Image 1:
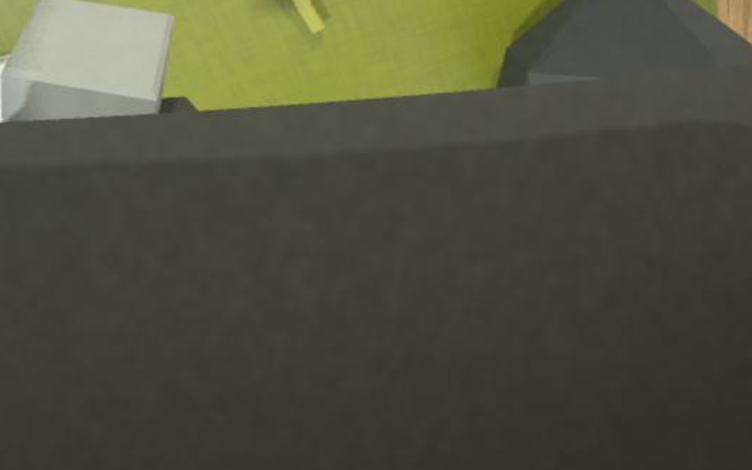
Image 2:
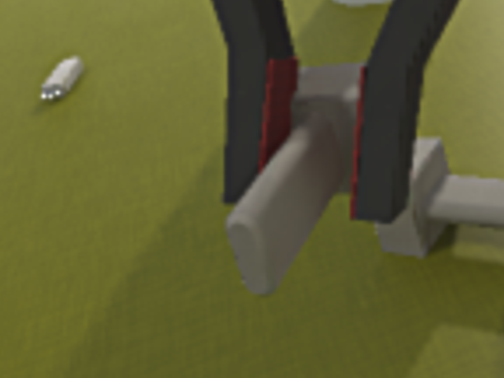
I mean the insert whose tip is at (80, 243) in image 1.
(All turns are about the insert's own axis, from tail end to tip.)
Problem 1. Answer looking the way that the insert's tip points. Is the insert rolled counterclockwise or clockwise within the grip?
Clockwise
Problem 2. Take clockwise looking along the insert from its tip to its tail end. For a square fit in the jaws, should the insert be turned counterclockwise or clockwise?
Clockwise
